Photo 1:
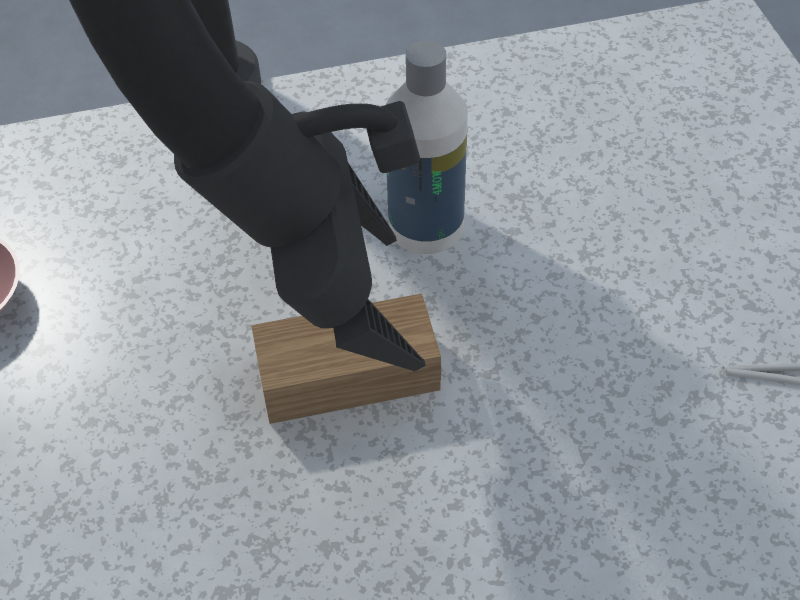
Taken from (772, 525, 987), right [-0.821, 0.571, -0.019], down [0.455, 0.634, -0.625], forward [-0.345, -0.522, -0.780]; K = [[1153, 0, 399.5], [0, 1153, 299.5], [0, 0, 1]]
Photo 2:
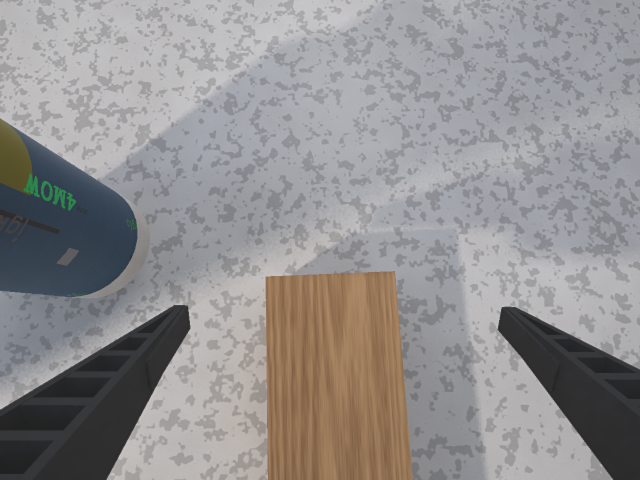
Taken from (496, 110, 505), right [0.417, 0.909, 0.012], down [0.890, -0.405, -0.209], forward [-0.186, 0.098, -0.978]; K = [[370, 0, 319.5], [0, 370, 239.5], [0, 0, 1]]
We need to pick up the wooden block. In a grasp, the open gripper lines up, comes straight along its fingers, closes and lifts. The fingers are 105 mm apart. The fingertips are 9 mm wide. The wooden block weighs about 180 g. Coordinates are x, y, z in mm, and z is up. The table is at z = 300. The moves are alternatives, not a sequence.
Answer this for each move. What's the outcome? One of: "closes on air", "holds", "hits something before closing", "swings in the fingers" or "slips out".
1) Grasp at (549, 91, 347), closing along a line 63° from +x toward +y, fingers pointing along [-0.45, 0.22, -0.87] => closes on air
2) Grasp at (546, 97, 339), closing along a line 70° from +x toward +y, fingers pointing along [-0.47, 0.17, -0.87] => holds
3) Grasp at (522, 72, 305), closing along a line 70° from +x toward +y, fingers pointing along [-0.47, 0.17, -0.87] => hits something before closing
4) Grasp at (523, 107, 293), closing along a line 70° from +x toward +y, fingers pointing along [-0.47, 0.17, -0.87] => hits something before closing
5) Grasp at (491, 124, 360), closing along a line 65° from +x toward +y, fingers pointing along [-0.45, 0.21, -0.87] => closes on air
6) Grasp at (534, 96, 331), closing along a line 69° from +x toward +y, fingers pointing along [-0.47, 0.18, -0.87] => holds
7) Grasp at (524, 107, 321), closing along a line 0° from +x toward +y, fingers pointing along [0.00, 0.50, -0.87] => hits something before closing
